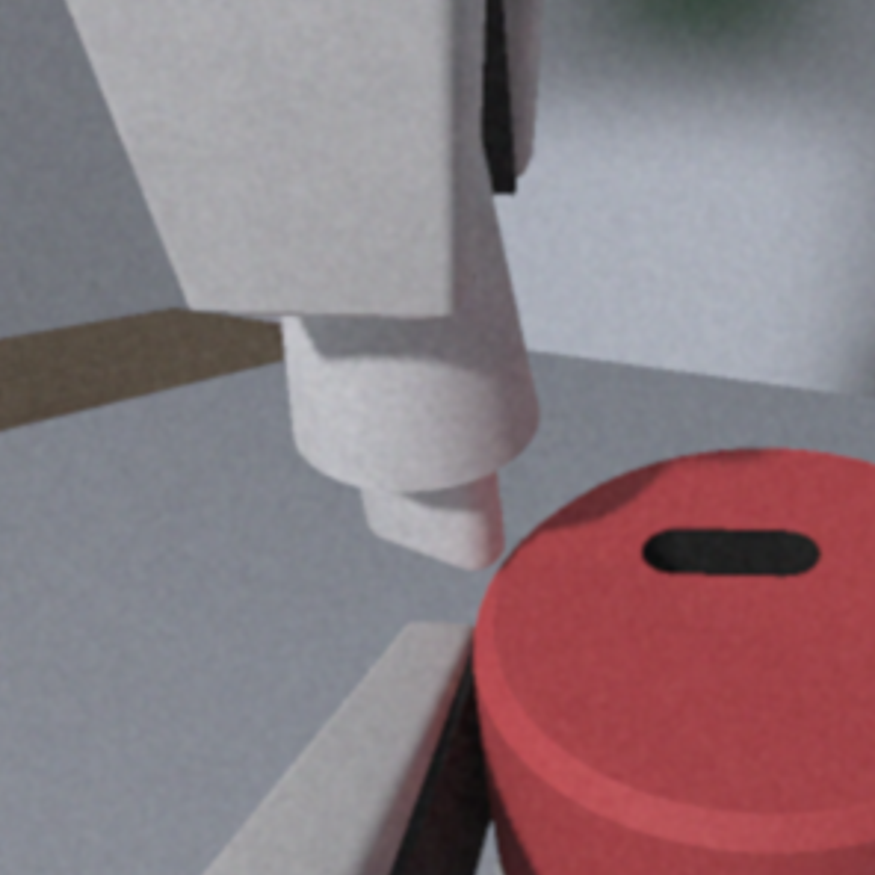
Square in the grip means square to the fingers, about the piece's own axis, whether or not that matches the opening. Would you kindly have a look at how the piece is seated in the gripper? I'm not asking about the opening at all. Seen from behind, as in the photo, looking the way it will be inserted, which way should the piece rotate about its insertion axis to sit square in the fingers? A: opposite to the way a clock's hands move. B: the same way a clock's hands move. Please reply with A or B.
A

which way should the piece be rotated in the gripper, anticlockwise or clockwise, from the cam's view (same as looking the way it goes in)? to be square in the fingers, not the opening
anticlockwise

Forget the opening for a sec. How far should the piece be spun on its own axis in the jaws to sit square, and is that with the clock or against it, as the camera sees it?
25.4 degrees against the clock

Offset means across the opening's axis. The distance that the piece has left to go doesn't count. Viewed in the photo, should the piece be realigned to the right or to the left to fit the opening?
Right

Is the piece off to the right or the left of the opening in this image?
The left

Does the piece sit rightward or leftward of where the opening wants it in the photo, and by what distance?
Leftward, 21.5 mm

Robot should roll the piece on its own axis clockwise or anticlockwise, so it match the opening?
anticlockwise

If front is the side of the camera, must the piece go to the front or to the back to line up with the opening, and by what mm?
To the front, 4.2 mm.

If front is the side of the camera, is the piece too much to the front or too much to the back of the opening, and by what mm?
Too much to the back, 4.2 mm.

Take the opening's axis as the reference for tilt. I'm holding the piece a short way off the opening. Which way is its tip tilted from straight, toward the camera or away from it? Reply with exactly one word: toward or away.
away
